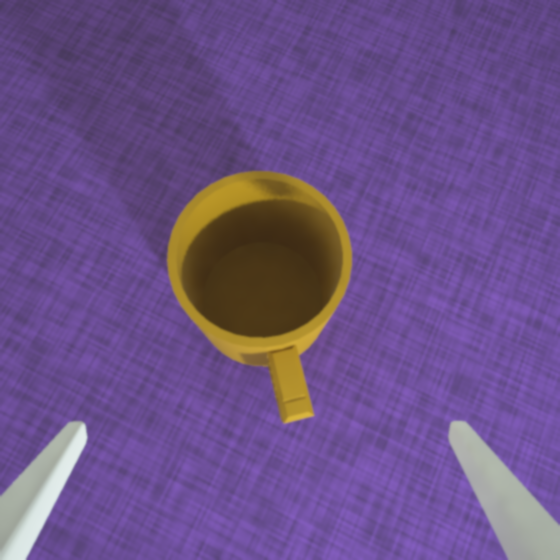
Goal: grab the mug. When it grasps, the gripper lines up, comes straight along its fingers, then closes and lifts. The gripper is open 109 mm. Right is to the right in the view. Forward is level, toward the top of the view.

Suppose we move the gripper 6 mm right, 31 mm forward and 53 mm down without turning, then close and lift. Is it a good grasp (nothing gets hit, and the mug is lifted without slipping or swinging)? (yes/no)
yes

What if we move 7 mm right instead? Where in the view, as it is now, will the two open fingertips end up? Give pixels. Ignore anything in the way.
[110, 431] and [473, 430]

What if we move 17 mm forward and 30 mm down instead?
[119, 378] and [416, 378]

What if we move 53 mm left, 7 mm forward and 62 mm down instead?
[14, 406] and [273, 406]

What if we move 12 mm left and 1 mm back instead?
[43, 436] and [408, 435]

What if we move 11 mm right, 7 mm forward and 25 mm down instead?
[144, 407] and [453, 407]

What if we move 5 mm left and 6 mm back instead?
[68, 453] and [436, 452]

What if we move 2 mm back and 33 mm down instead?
[118, 432] and [417, 432]
